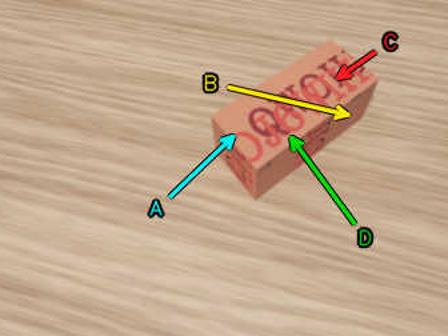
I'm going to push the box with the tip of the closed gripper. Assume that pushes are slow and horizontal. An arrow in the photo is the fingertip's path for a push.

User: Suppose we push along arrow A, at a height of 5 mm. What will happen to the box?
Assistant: It slides, and turns clockwise by about 15° (seen from above).
